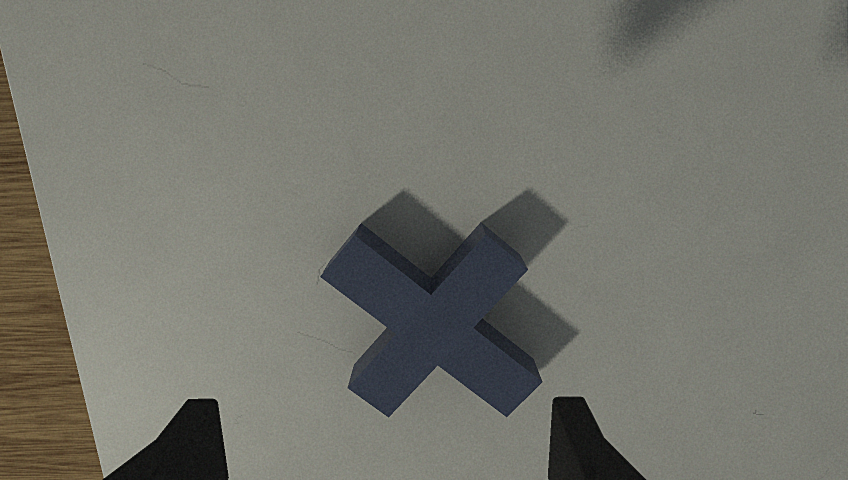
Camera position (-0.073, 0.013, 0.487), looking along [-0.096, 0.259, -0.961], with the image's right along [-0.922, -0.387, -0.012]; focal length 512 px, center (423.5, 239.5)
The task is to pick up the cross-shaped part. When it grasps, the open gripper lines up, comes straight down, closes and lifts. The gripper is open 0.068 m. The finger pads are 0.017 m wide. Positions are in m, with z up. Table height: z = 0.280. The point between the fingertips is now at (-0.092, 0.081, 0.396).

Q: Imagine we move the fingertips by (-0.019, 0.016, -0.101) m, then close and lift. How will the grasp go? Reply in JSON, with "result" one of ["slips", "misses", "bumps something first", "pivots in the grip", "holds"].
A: {"result": "holds"}

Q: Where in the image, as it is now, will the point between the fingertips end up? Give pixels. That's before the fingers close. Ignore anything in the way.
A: (435, 326)

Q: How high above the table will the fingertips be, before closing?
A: 0.015 m

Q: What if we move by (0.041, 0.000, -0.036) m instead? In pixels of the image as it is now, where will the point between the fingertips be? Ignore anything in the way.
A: (255, 300)

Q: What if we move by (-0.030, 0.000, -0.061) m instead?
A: (486, 348)
